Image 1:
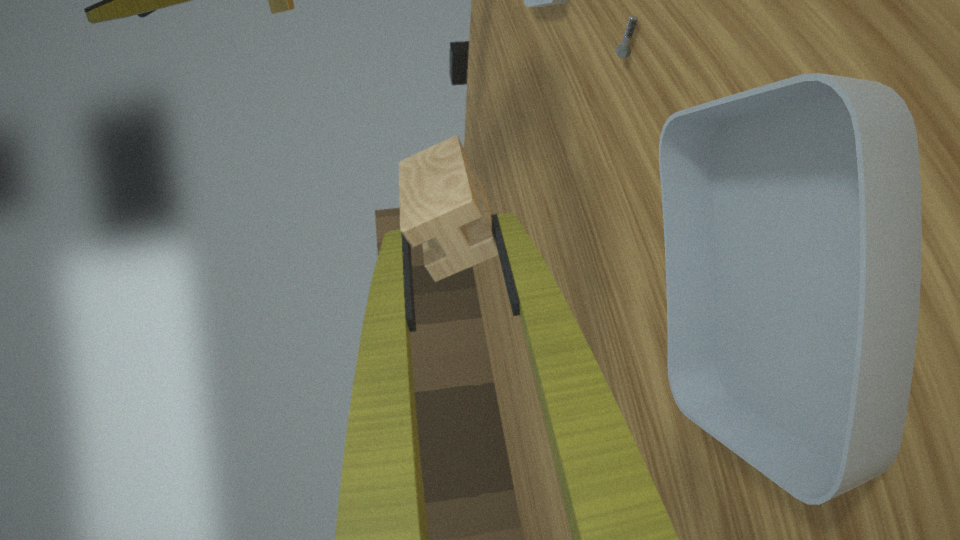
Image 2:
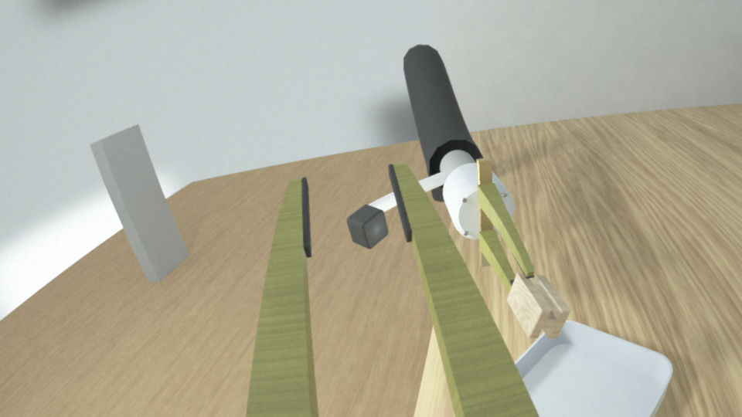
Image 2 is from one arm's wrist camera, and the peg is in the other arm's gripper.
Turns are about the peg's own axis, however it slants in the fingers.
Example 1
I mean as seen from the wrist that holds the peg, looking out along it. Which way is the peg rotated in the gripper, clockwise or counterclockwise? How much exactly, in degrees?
18° counterclockwise
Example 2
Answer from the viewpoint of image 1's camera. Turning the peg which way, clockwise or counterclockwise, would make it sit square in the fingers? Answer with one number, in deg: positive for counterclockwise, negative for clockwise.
-18
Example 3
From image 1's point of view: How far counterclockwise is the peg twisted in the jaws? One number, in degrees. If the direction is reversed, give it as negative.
18
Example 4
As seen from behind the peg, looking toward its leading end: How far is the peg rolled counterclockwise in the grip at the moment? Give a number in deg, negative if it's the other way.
18
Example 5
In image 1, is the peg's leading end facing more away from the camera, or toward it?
Away
